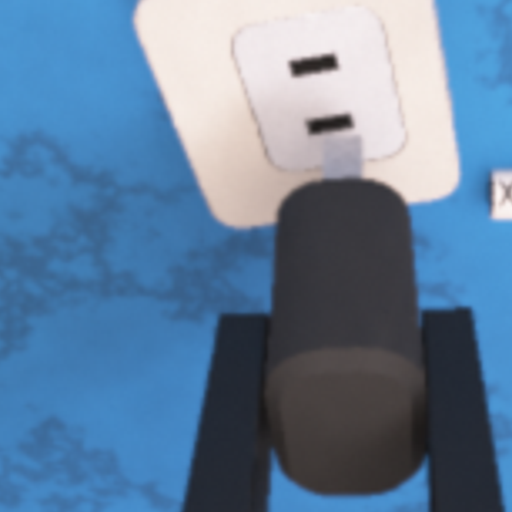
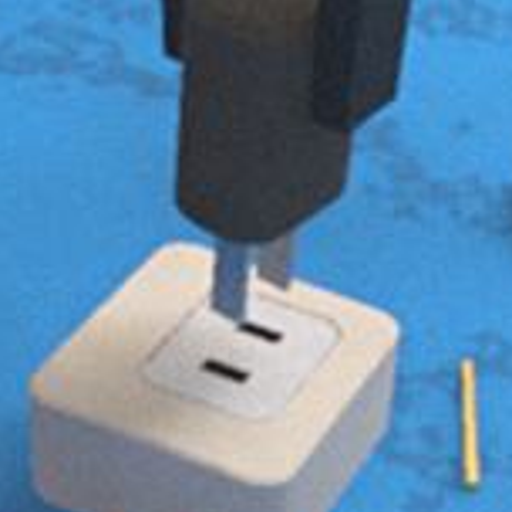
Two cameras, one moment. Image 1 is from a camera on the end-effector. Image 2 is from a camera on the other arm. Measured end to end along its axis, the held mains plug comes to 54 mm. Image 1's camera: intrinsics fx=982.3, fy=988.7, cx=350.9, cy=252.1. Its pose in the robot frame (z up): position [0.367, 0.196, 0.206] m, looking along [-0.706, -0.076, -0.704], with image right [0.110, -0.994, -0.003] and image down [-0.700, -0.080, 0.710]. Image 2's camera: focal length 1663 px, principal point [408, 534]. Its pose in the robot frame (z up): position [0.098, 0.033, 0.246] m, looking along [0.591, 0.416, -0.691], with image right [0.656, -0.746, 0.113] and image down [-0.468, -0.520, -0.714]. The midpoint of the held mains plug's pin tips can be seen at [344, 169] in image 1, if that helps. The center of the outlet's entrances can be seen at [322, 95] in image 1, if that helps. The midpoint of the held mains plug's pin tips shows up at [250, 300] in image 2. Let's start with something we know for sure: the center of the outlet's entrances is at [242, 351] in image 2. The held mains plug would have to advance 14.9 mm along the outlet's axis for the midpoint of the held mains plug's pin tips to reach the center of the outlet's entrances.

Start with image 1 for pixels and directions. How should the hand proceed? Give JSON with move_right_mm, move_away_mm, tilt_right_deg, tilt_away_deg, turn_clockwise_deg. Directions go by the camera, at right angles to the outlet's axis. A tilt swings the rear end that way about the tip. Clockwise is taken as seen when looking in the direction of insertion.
{"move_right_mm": -4.2, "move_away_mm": -3.9, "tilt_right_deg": -1, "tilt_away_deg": 2, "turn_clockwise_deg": -9}
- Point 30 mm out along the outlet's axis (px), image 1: [317, 214]
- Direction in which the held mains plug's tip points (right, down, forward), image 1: [-0.01, -0.68, 0.73]
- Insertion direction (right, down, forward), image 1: [0.00, -0.71, 0.70]
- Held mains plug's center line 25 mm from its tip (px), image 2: [264, 167]
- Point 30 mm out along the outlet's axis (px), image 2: [251, 202]
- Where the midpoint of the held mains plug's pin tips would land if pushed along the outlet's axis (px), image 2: [246, 372]
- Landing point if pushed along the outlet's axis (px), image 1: [345, 114]

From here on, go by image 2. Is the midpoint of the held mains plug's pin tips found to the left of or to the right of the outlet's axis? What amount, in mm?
0.8 mm right
